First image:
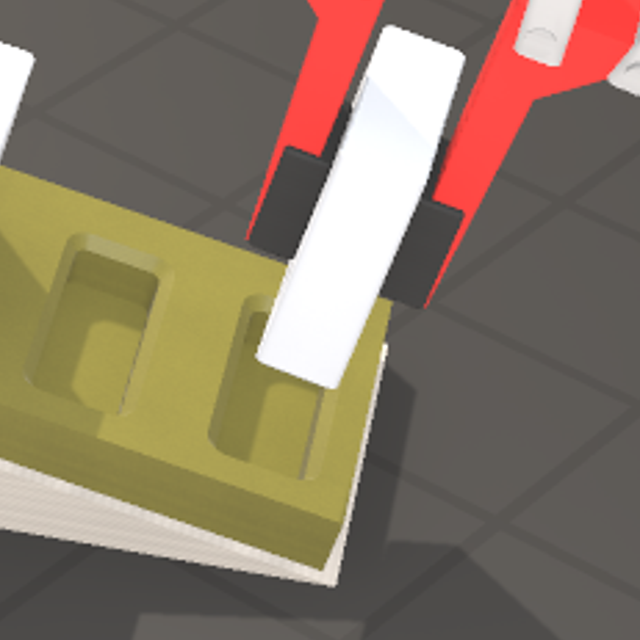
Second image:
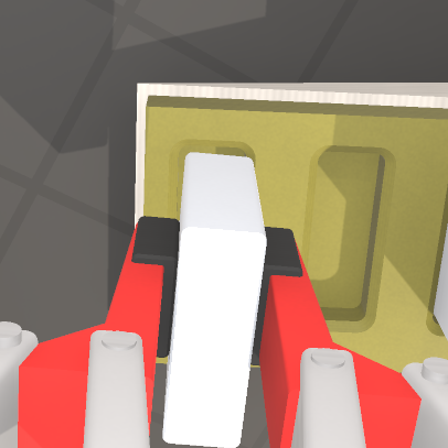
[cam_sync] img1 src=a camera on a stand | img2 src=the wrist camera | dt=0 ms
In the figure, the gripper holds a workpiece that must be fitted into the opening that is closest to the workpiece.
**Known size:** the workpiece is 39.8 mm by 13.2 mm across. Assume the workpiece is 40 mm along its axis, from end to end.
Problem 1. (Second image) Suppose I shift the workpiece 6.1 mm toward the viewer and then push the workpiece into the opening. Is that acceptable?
No. That move goes the wrong way. Twist the workpiece 3° anticlockwise, as seen from its back end. Move the workpiece 6.1 mm away from the viewer. Then guide it straight in.
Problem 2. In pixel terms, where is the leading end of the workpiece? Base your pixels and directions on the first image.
(318, 307)
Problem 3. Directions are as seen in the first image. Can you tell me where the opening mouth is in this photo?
(281, 384)
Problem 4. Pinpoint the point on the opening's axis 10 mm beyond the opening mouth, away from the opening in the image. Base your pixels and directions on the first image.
(301, 337)
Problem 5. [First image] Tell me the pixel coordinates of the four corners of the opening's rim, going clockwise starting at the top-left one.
(256, 298), (341, 328), (306, 475), (217, 444)
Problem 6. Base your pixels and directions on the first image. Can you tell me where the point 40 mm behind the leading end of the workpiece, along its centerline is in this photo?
(405, 102)
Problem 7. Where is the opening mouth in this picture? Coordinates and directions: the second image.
(208, 237)
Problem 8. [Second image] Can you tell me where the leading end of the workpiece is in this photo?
(209, 248)
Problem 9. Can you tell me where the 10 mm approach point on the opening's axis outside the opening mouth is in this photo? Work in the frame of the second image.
(208, 255)
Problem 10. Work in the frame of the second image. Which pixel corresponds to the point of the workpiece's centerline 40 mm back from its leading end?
(212, 344)
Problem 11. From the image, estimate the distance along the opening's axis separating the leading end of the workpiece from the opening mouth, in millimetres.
20.7 mm
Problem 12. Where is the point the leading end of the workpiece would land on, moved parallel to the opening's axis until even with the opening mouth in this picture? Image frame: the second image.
(209, 212)
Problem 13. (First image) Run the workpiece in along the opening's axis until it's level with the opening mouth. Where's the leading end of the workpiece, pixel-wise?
(276, 406)
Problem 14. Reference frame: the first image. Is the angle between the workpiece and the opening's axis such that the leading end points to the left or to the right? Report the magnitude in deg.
0°
